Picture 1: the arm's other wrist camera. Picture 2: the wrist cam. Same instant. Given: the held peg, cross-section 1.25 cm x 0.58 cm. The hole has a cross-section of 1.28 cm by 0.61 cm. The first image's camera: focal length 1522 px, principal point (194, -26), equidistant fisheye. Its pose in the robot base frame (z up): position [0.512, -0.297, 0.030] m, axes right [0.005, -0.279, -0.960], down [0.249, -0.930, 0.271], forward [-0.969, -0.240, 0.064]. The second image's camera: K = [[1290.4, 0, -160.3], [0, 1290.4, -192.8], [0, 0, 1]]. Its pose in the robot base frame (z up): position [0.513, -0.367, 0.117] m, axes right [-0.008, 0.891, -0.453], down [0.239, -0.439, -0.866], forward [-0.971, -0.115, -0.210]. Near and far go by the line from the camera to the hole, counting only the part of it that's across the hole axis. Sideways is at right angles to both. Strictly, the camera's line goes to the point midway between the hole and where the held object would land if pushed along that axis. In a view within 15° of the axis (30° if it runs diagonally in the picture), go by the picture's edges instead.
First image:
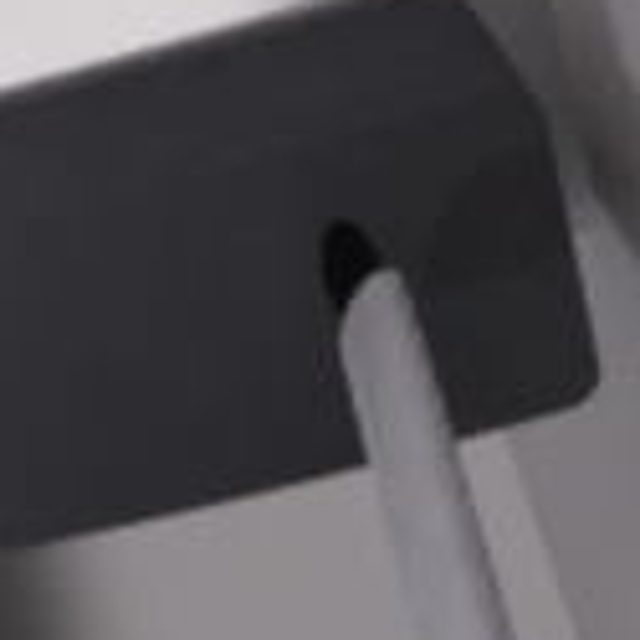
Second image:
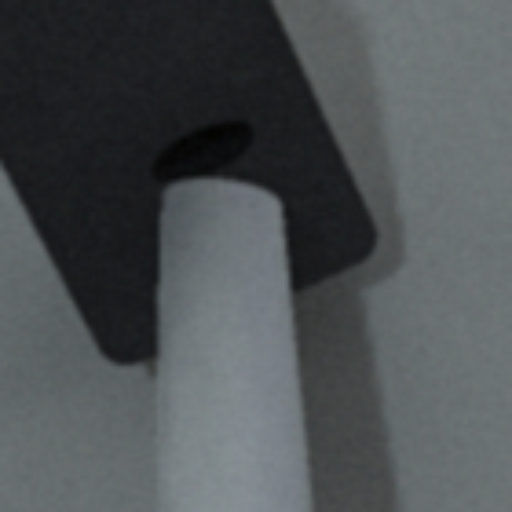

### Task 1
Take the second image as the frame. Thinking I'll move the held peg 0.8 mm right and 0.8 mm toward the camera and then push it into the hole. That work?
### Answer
No. Tilt the held peg's rear end 18° right, pivoting on its tip. Twist it 25° counterclockwise, as seen from its rear end. Then make that move, and guide it straight in.
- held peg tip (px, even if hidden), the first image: (372, 315)
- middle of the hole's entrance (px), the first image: (353, 277)
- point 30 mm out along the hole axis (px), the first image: (387, 427)
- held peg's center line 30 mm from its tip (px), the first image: (441, 563)
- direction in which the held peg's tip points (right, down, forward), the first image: [-0.10, -0.49, 0.87]
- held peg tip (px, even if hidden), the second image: (220, 196)
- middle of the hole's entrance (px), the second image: (202, 152)
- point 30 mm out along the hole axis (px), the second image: (297, 308)
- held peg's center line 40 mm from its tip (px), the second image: (233, 504)
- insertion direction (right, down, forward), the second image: [-0.02, -0.22, 0.97]
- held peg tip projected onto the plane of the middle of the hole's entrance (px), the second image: (200, 161)
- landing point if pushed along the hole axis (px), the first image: (364, 281)
